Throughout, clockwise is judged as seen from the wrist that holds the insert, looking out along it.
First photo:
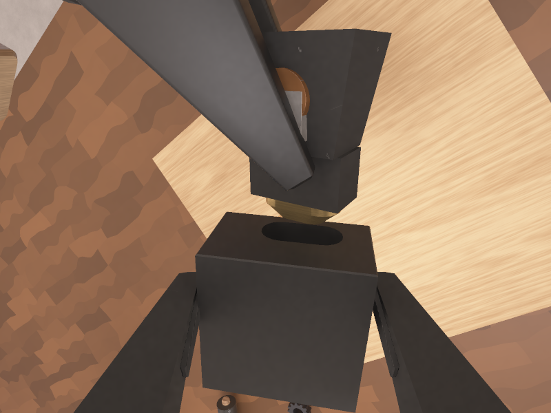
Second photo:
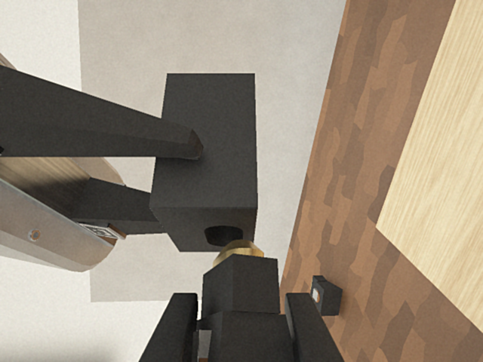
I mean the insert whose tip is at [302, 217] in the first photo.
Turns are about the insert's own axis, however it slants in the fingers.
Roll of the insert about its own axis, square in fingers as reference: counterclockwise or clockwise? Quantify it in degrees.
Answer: clockwise, 23°
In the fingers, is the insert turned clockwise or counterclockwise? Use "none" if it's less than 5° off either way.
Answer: clockwise
